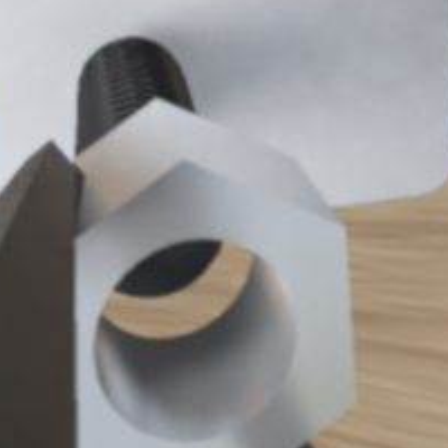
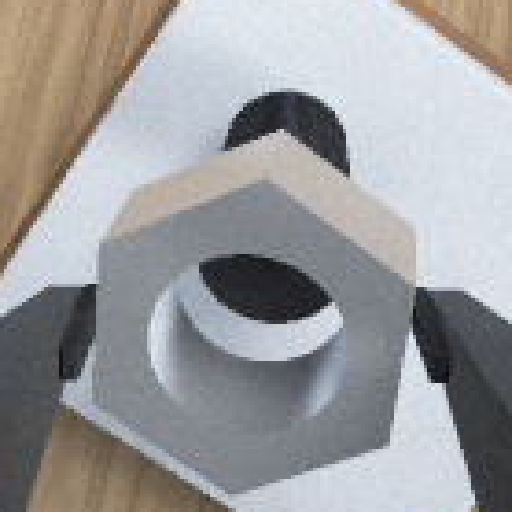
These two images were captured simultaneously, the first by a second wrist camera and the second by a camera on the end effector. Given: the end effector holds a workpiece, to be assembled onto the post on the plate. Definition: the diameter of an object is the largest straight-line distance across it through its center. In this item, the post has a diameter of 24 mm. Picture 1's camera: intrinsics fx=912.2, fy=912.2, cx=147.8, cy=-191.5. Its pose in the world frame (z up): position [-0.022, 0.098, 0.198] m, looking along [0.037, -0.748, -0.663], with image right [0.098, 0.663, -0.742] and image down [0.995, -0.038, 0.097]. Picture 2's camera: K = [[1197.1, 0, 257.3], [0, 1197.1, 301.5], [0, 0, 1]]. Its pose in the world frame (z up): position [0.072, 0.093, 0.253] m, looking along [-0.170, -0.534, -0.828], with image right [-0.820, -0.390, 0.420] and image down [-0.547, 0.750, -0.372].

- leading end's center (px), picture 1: (167, 251)
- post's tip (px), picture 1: (149, 225)
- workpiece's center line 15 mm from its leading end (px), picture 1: (188, 314)
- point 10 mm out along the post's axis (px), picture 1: (153, 261)
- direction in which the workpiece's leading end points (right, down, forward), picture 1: [-0.15, -0.04, 0.99]
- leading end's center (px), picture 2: (264, 281)
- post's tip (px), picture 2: (275, 252)
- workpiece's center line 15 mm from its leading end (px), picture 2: (252, 328)
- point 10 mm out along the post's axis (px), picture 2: (273, 275)
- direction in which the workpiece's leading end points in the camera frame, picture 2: [0.11, -0.41, 0.90]
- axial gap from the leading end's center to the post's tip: 8.0 mm
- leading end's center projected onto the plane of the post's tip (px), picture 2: (267, 263)
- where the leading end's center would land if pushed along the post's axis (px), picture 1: (163, 224)

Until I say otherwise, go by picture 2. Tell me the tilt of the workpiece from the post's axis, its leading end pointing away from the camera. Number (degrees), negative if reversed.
-4

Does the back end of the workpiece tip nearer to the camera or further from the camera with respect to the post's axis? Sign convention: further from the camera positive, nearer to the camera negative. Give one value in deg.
4

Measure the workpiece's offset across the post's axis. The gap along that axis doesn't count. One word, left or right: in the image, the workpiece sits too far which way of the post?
left

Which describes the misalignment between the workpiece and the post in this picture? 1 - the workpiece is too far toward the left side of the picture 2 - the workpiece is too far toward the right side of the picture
1

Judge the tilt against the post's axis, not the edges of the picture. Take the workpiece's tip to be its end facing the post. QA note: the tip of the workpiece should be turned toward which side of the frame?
Left

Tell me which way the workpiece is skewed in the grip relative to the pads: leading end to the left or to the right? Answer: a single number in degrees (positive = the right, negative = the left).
6

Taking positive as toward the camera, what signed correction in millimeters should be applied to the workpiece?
+1.8 mm

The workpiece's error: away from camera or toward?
Away from the camera.
